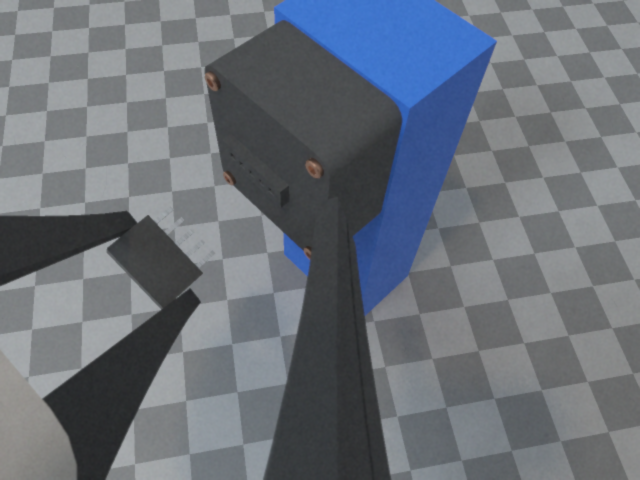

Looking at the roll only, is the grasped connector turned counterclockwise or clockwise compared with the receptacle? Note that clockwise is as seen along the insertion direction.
Clockwise
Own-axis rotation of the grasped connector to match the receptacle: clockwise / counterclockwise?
Counterclockwise
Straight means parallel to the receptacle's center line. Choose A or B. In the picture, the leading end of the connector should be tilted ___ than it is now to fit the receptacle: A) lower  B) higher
A
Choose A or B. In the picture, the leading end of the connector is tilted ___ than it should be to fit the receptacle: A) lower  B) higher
B
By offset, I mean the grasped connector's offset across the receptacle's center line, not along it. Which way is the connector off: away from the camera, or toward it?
away
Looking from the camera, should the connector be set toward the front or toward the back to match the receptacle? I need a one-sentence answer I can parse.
It should be set toward the front.
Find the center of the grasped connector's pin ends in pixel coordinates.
[192, 230]
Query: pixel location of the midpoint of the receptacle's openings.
[251, 173]
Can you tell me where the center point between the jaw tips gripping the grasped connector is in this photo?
[160, 259]
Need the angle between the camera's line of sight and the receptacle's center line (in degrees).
70 degrees
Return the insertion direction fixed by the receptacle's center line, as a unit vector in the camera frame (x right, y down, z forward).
[0.72, -0.59, 0.37]
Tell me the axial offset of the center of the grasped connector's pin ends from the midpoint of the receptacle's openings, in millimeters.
27.3 mm
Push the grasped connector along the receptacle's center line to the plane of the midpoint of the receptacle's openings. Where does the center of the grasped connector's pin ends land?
[253, 185]
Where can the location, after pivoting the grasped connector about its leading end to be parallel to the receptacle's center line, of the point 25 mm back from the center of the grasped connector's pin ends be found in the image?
[131, 275]
